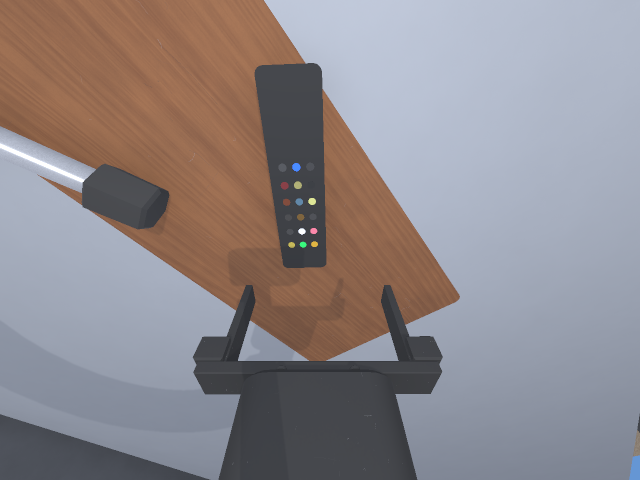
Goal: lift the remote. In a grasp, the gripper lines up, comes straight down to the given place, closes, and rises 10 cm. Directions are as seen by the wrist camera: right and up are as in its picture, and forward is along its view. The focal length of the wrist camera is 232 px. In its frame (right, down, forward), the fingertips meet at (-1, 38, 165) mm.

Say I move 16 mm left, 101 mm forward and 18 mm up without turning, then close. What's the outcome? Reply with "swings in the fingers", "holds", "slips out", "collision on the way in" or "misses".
holds

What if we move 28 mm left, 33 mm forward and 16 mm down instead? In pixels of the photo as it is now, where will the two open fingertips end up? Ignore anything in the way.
(232, 303) and (338, 303)

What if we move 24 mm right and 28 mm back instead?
(281, 304) and (436, 304)

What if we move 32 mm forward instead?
(264, 284) and (372, 284)

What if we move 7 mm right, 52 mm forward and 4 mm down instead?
(277, 284) and (375, 284)

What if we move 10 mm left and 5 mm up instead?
(240, 286) and (368, 286)

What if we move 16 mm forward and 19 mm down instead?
(260, 312) and (376, 312)

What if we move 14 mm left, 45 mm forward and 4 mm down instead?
(252, 286) and (352, 286)

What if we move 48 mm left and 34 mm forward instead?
(209, 284) and (315, 284)
